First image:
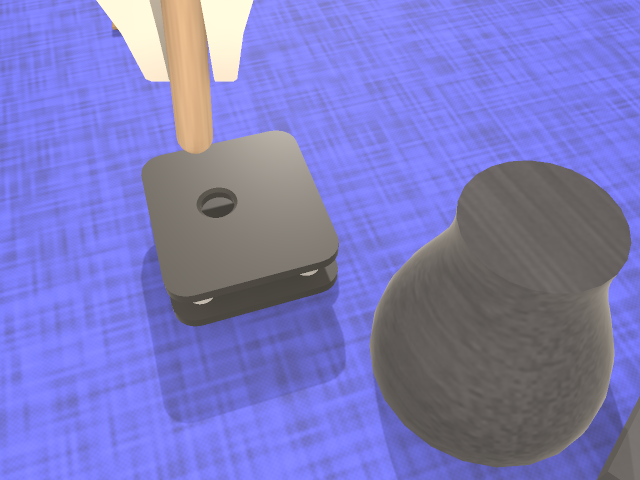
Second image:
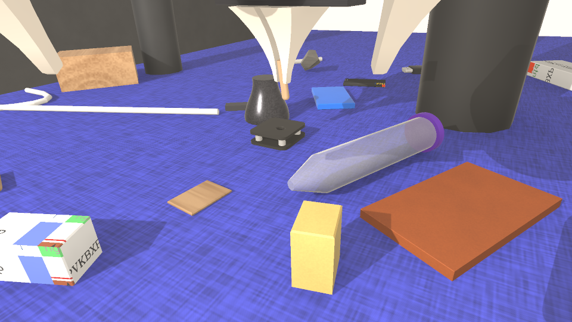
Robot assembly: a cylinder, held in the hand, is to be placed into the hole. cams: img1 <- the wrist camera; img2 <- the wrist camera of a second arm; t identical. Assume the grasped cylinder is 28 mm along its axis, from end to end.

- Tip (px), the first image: [196, 149]
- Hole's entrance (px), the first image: [217, 202]
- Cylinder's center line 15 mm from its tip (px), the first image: [188, 62]
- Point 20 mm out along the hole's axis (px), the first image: [200, 119]
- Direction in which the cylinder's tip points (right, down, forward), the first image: [-0.08, 0.66, 0.74]
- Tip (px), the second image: [286, 100]
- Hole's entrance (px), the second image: [280, 128]
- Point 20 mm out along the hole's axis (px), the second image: [279, 101]
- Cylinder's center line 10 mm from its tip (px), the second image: [284, 86]
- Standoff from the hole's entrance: 19.5 mm
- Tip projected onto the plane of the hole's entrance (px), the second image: [286, 125]
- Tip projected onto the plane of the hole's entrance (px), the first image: [213, 229]
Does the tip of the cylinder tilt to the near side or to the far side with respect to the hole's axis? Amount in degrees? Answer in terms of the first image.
3 deg to the near side
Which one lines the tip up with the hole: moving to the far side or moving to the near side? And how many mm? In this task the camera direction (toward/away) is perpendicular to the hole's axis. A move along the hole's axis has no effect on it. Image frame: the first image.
6.0 mm to the far side
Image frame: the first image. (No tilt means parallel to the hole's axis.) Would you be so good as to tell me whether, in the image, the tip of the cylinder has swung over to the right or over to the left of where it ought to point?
It has swung 5° over to the left.
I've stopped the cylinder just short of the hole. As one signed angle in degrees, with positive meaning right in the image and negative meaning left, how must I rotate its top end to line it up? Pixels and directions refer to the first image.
-5°
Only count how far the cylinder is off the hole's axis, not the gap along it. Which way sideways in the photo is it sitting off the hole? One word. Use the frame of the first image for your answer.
left
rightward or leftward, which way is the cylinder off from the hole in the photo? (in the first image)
leftward
